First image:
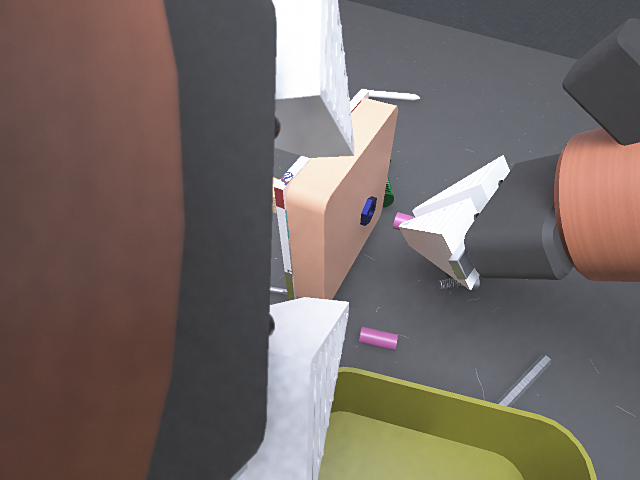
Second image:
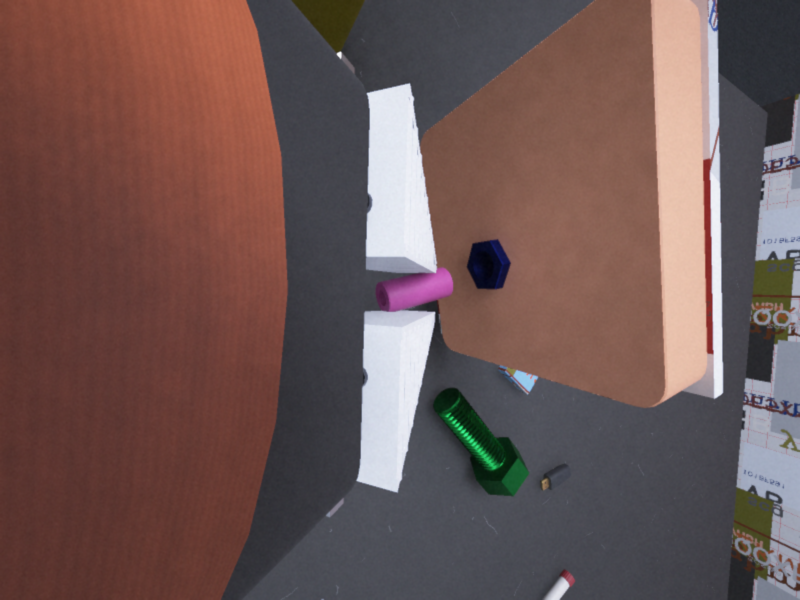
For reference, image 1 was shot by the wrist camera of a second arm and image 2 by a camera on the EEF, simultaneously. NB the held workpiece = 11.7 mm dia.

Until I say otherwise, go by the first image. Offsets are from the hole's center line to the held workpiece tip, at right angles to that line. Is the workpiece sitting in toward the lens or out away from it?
out
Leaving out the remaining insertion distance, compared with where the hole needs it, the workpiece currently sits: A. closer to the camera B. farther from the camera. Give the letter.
B
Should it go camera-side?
Yes.
